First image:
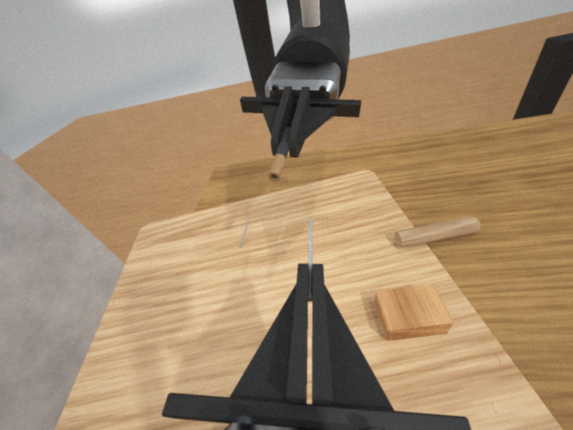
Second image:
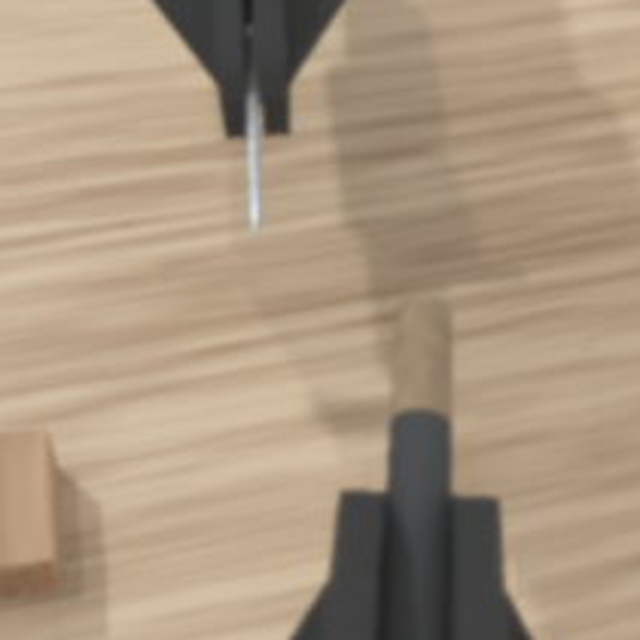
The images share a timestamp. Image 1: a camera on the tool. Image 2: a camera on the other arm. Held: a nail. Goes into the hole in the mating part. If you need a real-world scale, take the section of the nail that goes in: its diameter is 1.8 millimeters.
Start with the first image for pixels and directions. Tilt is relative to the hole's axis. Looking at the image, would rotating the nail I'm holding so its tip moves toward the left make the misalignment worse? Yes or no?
Yes
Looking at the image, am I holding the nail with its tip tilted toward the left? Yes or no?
Yes
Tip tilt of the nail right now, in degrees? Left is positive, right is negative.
+7°
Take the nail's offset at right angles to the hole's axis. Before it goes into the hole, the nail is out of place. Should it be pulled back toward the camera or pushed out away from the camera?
Pulled back
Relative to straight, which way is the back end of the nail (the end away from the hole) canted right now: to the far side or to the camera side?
Camera side
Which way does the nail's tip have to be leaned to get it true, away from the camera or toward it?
Toward
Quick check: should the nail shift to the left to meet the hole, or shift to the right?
It should shift to the left.
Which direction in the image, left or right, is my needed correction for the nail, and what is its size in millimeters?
Left, 24 mm
